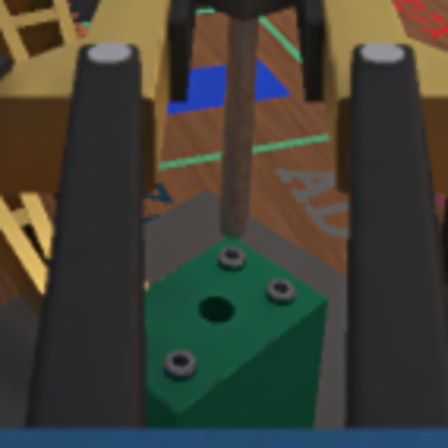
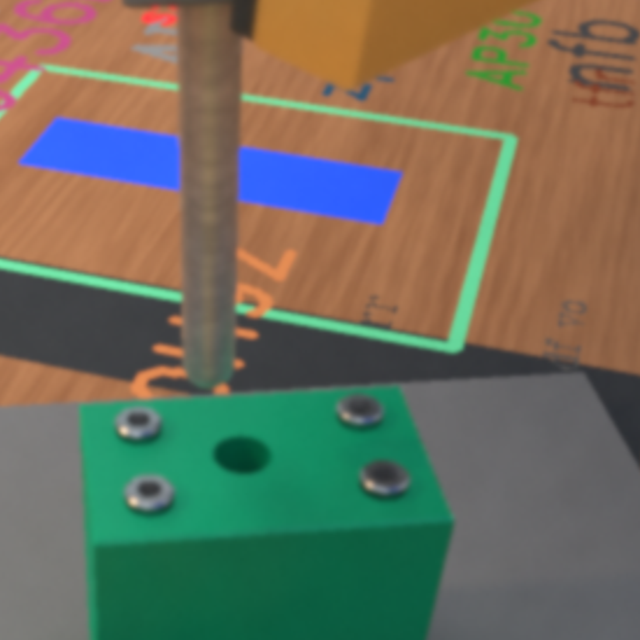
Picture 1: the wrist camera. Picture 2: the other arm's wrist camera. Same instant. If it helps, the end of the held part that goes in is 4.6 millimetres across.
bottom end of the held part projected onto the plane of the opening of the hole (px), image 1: [227, 293]
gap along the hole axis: 0.0097 m
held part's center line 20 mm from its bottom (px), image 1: [239, 108]
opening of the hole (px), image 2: [242, 454]
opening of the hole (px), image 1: [216, 309]
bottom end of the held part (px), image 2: [208, 381]
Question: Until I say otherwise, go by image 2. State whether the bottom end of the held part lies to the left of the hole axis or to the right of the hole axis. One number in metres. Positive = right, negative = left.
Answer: -0.0035
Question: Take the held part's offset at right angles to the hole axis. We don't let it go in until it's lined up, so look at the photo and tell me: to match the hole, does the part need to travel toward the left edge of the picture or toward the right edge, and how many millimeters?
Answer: Toward the right edge, 3.5 mm
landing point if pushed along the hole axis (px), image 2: [204, 466]
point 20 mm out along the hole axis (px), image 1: [227, 188]
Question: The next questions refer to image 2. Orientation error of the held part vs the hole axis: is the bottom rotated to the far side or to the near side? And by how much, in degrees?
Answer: 5.6° to the far side
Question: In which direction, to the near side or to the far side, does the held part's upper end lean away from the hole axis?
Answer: near side
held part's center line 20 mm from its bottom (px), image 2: [209, 181]
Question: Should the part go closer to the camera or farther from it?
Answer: Farther
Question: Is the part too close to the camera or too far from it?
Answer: Too close
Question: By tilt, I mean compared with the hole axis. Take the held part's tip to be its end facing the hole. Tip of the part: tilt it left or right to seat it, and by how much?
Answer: Left by 1.8°
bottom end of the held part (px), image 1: [232, 236]
